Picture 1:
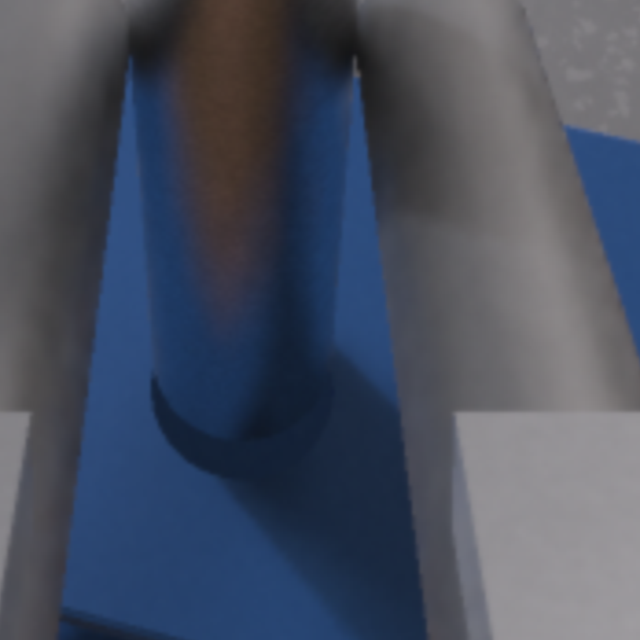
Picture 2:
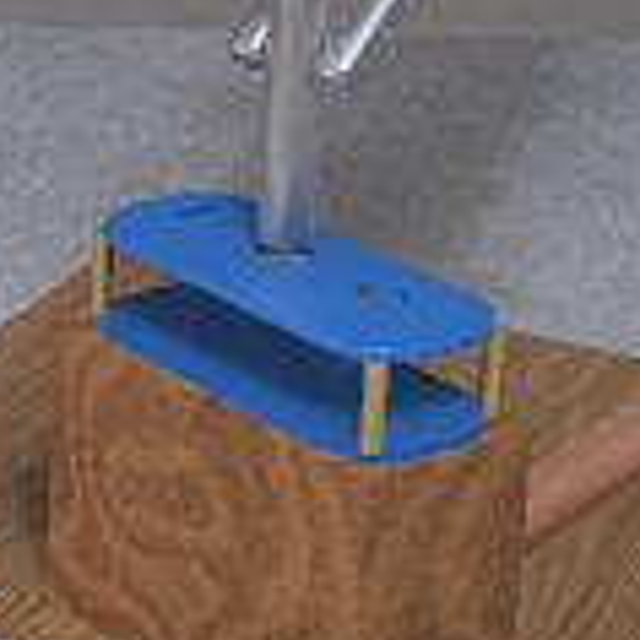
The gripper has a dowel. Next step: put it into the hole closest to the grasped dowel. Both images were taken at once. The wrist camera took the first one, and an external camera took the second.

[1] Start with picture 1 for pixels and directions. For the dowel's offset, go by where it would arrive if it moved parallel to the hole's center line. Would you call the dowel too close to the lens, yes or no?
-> No
